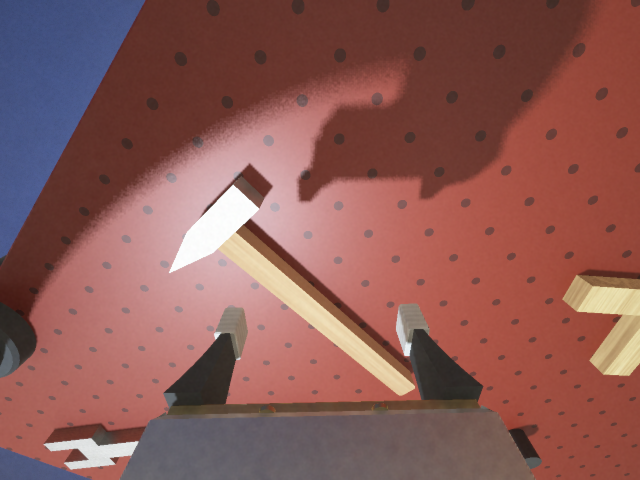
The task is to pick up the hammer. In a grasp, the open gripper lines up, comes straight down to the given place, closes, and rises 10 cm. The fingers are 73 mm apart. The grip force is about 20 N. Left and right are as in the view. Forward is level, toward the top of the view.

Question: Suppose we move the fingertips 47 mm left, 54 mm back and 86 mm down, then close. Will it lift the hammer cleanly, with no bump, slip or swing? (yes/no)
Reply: no

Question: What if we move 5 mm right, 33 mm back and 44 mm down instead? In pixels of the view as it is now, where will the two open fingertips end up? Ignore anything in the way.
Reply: (274, 310) and (382, 308)

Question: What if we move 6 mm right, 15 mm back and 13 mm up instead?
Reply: (255, 363) and (412, 360)

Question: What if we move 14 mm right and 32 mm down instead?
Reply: (282, 281) and (407, 278)

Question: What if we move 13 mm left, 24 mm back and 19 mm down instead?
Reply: (235, 328) and (361, 325)
